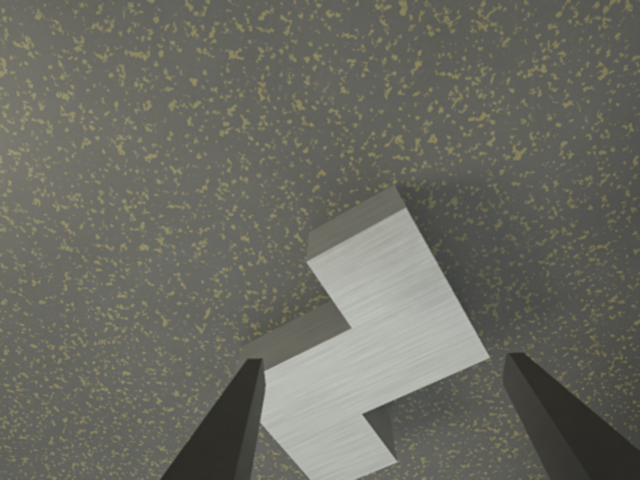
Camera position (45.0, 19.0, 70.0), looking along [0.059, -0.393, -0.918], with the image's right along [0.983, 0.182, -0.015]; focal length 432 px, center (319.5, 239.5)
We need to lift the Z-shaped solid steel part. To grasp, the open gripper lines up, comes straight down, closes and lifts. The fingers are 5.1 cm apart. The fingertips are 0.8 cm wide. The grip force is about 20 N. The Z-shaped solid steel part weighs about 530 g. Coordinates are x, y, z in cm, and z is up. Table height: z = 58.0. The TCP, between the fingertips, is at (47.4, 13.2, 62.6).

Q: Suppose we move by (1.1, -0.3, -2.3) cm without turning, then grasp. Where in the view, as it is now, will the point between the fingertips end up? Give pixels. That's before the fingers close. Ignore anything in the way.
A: (410, 325)

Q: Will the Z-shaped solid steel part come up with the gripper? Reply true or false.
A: false

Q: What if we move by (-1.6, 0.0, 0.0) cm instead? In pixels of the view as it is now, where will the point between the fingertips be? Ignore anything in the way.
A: (309, 357)

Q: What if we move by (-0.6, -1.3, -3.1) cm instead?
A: (338, 330)

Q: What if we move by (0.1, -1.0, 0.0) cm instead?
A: (378, 402)

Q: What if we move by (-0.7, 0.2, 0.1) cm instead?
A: (353, 357)
